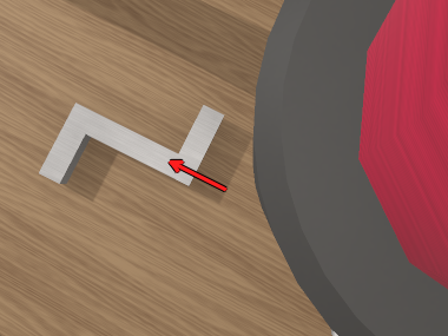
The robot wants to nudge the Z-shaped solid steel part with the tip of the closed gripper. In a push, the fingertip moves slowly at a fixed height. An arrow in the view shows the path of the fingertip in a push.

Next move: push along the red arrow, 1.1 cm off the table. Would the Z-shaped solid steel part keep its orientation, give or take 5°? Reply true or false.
true

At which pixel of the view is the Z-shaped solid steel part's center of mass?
[133, 145]

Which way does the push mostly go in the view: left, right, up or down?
left

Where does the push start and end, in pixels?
From [224, 189] to [171, 162]
